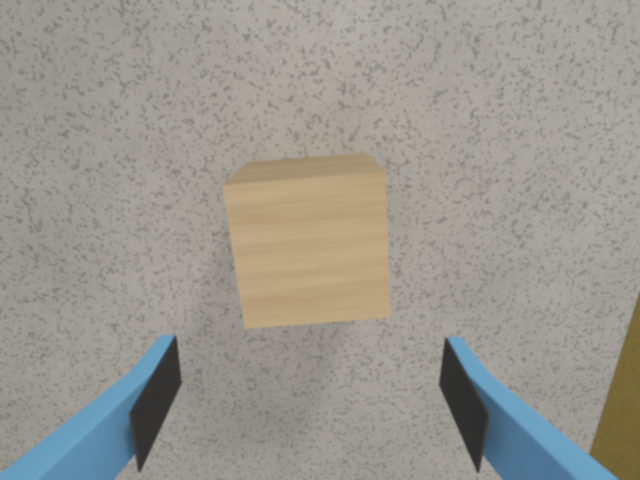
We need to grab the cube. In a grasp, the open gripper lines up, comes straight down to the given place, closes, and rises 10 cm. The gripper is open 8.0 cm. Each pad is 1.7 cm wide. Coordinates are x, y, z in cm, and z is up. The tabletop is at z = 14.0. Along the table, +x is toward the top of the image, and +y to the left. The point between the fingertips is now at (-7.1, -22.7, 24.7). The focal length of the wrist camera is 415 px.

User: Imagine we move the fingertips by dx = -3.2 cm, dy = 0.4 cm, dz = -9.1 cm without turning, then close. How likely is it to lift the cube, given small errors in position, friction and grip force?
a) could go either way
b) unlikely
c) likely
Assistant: b

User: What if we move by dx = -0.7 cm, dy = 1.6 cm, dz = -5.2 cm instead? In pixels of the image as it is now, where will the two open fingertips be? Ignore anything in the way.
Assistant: (182, 301) and (368, 303)

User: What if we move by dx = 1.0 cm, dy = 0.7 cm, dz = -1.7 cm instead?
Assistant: (170, 304) and (407, 306)

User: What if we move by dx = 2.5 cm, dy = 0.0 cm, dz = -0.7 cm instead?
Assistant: (178, 273) and (443, 276)
